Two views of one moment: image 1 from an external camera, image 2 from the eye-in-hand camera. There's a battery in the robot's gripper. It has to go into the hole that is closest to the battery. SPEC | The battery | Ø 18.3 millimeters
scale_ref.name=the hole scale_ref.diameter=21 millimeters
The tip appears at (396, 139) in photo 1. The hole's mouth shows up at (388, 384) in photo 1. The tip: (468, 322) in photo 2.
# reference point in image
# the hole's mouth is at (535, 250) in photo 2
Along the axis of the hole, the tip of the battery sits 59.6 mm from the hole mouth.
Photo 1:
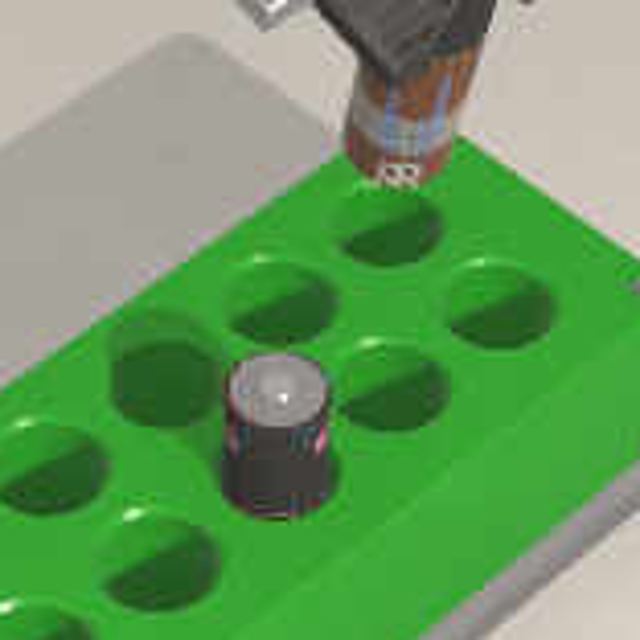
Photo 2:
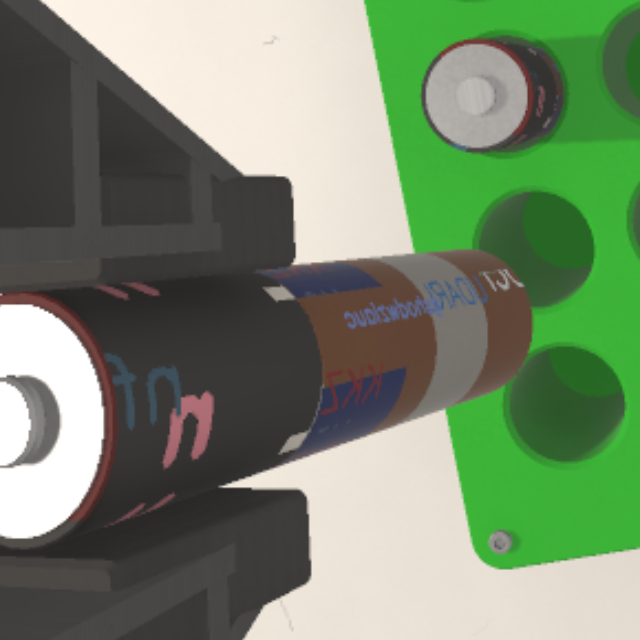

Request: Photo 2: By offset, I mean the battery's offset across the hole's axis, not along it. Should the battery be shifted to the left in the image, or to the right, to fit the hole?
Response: It should be shifted to the left.
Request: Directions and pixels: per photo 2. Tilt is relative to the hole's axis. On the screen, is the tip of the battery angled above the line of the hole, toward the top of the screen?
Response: No
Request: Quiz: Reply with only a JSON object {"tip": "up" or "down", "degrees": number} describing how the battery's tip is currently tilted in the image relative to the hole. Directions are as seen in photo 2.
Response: {"tip": "down", "degrees": 5}
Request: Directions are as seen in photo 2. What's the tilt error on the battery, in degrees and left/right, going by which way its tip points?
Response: 16° right
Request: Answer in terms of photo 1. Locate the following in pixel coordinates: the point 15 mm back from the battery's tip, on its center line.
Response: (408, 94)
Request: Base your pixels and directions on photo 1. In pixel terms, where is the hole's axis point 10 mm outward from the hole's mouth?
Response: (391, 347)
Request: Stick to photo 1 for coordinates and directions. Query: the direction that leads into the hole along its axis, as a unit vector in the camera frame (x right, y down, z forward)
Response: [0.01, 0.65, 0.76]
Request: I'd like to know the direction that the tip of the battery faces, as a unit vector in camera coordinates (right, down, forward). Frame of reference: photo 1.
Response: [-0.06, 0.41, 0.91]
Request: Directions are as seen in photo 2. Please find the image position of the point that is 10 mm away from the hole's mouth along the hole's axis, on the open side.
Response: (524, 259)
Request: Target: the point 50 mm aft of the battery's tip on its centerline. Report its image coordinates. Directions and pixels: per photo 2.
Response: (171, 386)
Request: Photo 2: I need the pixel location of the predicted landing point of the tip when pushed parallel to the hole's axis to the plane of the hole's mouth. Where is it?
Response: (548, 250)
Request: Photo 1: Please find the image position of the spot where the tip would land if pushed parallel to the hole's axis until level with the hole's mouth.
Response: (381, 375)
